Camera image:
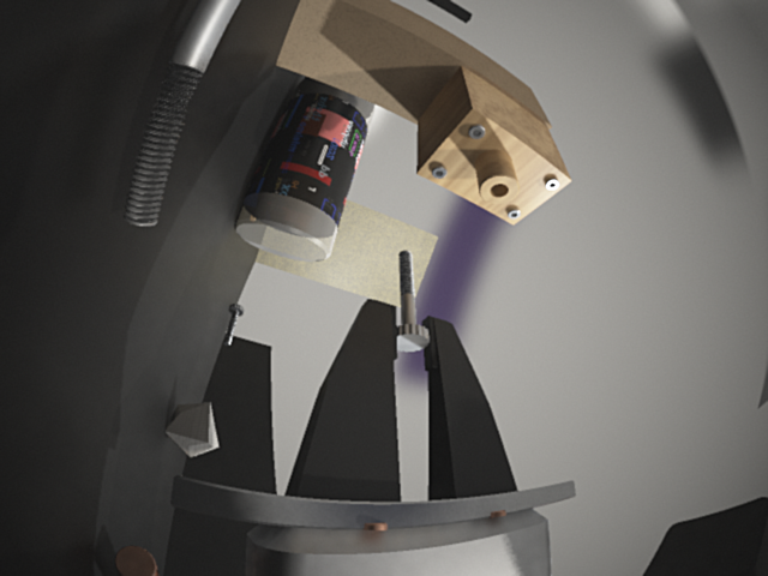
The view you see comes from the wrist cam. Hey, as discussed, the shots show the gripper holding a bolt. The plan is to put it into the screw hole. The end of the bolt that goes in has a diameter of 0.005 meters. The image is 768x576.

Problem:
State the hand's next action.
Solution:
Swing the bolt's tail end 6° left and 7° to the far side, pivoting on its tip. Move the bolt 33 mm right and 29 mm to the near side. Then slide it straight in.
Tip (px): [405, 254]
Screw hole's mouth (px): [499, 190]
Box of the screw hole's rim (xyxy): [490, 183, 508, 197]
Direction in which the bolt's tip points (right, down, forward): [0.00, -0.80, 0.61]
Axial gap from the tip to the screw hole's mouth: 2 mm
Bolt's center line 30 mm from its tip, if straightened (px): [400, 329]
